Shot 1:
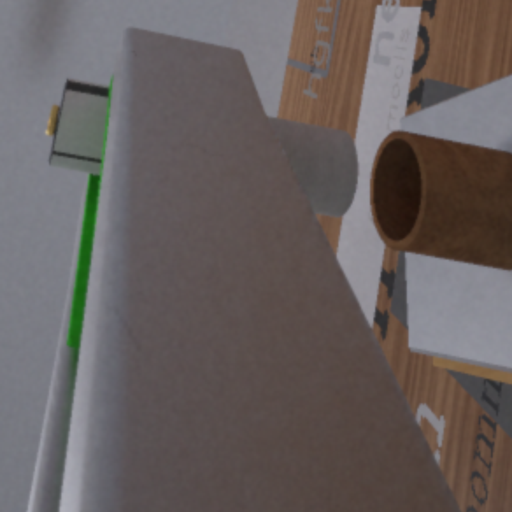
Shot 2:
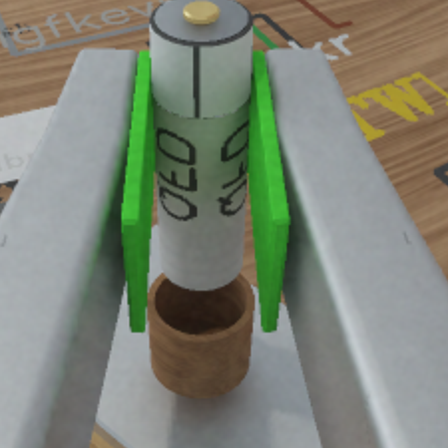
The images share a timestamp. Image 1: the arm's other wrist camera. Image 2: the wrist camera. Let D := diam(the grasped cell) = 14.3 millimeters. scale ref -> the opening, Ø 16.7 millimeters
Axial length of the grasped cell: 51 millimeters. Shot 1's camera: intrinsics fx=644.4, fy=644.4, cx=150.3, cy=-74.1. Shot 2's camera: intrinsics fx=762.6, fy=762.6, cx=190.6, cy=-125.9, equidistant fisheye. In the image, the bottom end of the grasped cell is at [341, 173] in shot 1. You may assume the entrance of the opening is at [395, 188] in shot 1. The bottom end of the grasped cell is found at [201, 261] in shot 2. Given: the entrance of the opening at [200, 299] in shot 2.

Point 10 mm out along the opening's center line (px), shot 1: [340, 177]
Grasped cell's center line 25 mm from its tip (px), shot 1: [201, 147]
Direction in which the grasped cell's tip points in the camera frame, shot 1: [0.98, 0.21, 0.08]
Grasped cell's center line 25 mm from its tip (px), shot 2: [201, 155]
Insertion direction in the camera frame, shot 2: [0.00, 0.94, 0.33]
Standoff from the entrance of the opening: 9.6 mm
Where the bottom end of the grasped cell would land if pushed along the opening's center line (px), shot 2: [201, 295]
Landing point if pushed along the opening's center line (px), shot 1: [393, 183]

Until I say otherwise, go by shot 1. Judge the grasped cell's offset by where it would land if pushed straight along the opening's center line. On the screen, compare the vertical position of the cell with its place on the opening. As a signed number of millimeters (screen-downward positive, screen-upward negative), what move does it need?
+0.7 mm

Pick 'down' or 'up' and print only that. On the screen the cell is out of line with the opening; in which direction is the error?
up

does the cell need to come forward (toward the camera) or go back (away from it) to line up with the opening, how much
forward, 0.9 mm
